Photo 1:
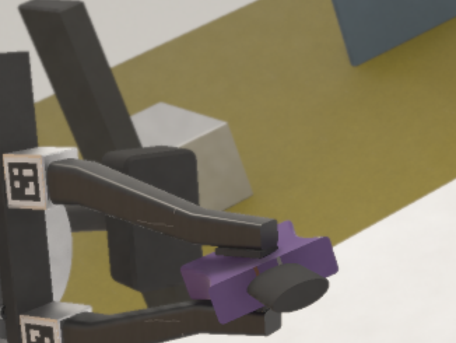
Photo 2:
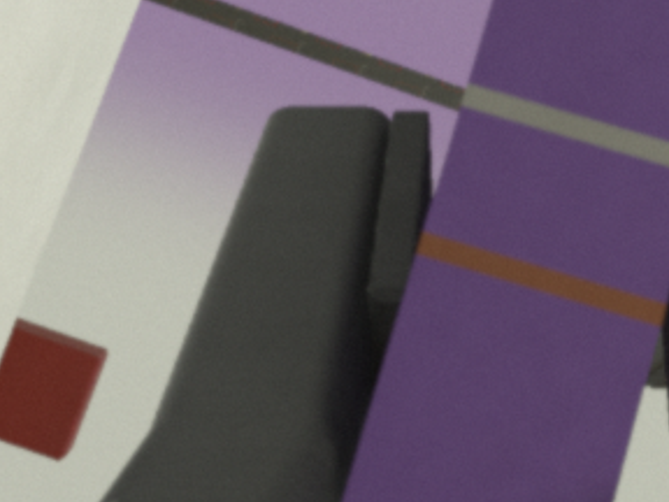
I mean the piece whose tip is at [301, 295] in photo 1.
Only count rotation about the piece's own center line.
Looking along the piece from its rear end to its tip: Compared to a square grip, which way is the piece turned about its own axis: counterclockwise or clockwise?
Clockwise
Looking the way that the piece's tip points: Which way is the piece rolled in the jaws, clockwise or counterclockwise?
Clockwise
